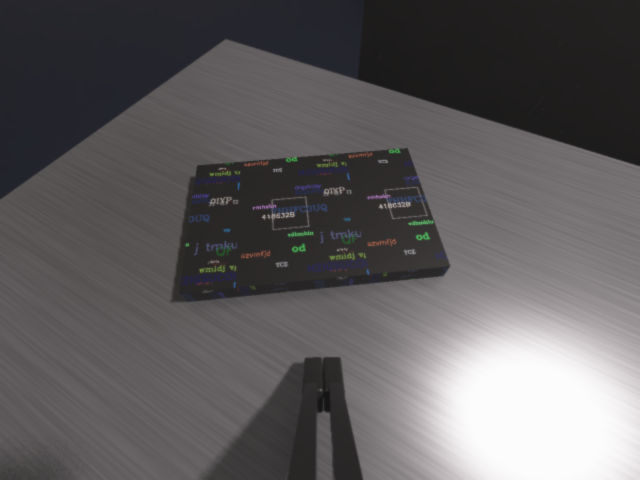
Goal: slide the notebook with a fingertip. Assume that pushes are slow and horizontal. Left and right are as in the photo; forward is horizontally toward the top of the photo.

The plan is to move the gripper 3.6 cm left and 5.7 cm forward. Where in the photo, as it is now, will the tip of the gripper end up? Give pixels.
[256, 257]

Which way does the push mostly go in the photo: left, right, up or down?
up

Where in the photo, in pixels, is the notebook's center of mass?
[310, 216]

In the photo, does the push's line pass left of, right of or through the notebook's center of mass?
Left of it

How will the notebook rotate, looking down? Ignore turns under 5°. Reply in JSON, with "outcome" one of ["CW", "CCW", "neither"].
{"outcome": "CW"}
